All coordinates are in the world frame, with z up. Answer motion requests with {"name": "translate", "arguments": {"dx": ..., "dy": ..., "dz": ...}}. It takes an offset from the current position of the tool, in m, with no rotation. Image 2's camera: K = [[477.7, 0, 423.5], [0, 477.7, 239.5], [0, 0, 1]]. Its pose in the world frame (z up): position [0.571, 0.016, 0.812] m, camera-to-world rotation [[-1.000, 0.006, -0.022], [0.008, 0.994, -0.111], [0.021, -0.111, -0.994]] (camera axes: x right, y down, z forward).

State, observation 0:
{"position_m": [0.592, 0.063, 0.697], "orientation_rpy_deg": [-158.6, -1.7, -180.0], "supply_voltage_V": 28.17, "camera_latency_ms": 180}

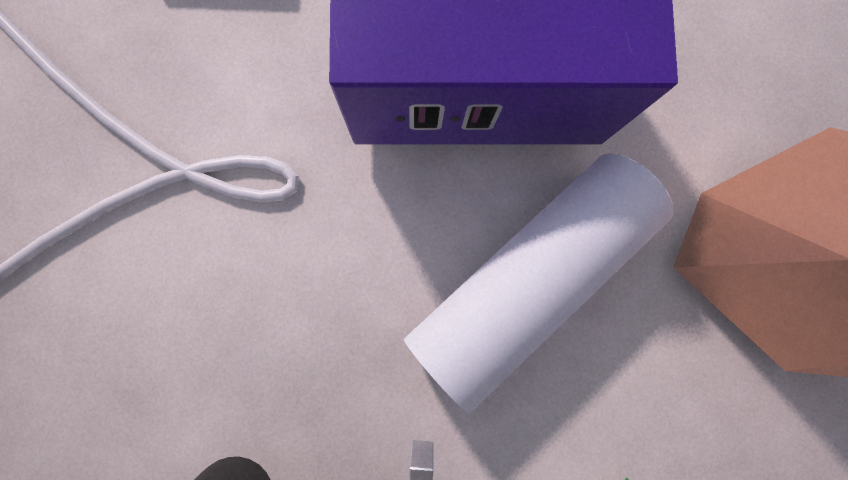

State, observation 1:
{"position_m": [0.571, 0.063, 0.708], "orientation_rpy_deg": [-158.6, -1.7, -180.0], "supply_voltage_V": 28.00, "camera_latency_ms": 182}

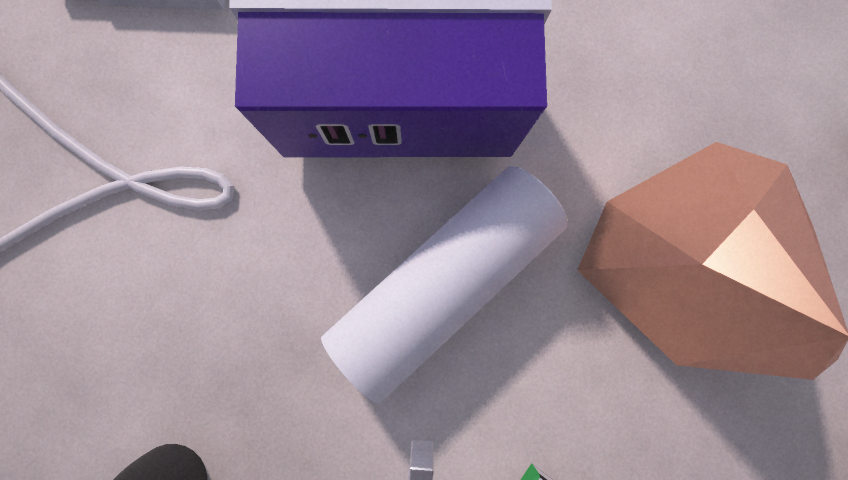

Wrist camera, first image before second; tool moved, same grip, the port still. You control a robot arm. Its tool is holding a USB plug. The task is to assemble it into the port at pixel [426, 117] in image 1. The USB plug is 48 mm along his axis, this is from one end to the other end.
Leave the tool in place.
{"name": "translate", "arguments": {"dx": 0.000, "dy": 0.000, "dz": 0.000}}
